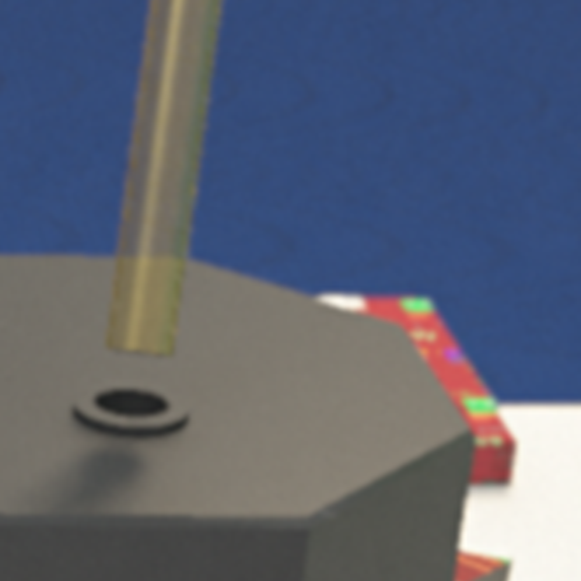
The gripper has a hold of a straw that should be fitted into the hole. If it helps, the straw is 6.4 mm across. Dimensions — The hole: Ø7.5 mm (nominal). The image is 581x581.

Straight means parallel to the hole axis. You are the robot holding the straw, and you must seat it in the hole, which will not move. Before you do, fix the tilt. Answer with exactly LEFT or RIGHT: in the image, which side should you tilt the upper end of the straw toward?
LEFT
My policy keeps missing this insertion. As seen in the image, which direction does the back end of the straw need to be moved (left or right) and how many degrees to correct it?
Left, 3.0 degrees
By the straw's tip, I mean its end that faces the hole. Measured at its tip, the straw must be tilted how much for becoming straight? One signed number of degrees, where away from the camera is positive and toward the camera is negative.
+23.8°
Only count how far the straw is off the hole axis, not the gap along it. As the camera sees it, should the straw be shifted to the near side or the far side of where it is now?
the far side
